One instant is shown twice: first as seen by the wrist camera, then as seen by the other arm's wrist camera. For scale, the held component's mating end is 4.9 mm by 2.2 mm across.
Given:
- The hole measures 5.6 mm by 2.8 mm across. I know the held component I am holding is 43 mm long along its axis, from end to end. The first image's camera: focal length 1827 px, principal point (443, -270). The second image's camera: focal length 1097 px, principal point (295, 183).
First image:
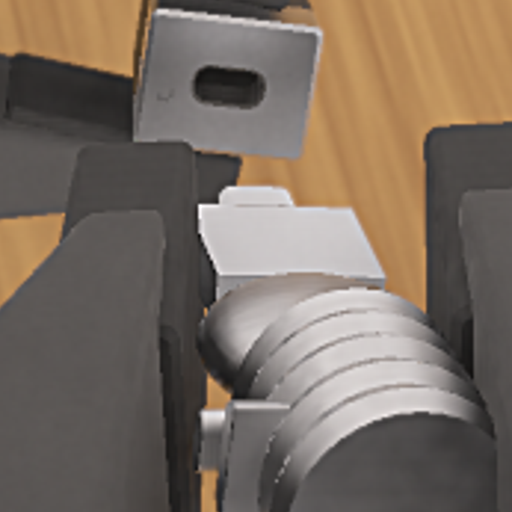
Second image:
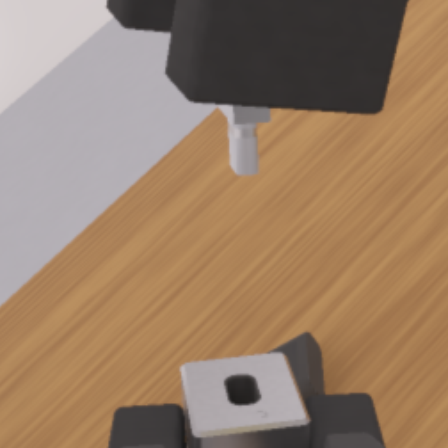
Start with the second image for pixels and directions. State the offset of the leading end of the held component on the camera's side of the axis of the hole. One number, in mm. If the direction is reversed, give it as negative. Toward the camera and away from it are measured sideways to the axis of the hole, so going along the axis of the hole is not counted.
-0.8
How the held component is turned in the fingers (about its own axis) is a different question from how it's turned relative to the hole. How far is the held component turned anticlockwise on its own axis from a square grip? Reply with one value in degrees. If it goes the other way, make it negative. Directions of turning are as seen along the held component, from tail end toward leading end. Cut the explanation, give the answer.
-9
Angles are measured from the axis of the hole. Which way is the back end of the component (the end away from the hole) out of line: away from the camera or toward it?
Away from the camera
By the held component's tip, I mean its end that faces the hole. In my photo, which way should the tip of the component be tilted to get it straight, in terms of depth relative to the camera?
Away from the camera
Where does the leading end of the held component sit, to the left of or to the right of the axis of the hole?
Right
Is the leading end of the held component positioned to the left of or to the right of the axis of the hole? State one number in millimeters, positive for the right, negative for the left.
+1.1
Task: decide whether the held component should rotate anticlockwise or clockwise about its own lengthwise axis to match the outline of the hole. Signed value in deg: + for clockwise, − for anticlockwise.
+2
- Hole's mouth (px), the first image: (228, 87)
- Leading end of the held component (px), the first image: (253, 201)
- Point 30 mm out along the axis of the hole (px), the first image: (252, 218)
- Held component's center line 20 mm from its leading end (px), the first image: (310, 323)
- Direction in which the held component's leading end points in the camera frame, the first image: [-0.27, -0.11, 0.96]
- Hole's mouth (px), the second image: (242, 389)
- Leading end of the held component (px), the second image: (244, 169)
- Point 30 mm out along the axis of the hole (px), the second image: (230, 102)
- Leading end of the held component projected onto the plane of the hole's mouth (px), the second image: (252, 384)
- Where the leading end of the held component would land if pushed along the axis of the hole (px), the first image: (234, 102)
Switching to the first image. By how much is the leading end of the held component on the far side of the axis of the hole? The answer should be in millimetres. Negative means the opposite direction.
+1.3
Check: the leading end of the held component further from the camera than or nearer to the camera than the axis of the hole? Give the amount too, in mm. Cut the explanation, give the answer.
1.3 mm further
